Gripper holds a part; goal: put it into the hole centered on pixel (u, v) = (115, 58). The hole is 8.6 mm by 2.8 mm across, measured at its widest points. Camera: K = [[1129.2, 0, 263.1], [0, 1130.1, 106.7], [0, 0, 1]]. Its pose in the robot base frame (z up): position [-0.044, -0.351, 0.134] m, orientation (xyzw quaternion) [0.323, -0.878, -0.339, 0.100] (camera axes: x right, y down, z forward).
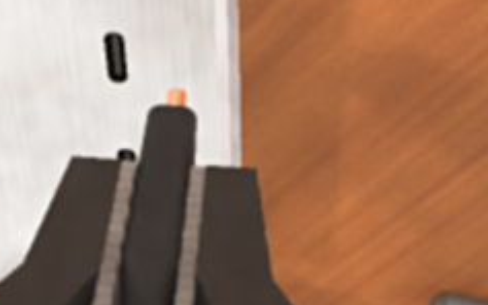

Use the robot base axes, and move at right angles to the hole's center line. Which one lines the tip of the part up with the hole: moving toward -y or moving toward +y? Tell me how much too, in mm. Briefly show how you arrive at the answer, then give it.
Move to the right ≈ -8.7 mm, along [-0.89, -0.46, 0.00]
Move further from the camera ≈ -0.8 mm, along [-0.46, 0.89, 0.00]
y: -8.7 × -0.46 + -0.8 × 0.89 = 3.3 mm
Final answer: 3.3 mm +y

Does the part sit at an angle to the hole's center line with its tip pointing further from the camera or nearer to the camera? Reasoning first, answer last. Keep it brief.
If it were straight, the part would be seen about 42° from end-on
It's seen about 36° from end-on
Its rear end leans 42 - 36 = 6° nearer to the camera, so its tip points further from the camera
Final answer: further

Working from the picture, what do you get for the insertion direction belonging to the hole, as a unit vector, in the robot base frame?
[0.00, 0.00, -1.00]

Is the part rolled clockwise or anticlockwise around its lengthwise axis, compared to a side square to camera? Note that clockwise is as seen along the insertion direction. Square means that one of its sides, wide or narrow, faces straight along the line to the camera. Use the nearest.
anticlockwise

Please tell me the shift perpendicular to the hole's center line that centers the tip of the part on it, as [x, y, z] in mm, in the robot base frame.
[8.1, 3.3, 0.0]

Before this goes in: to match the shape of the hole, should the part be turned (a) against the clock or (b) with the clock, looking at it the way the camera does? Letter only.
a

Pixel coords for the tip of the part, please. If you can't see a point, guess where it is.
(176, 113)

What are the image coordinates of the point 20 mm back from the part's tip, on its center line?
(161, 218)

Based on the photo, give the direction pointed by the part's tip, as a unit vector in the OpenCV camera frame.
[0.02, -0.57, 0.82]

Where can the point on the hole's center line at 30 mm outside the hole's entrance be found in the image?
(76, 232)

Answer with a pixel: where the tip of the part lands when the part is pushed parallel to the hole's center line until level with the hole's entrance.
(182, 75)

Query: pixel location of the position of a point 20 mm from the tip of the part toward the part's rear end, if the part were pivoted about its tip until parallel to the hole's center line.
(158, 233)
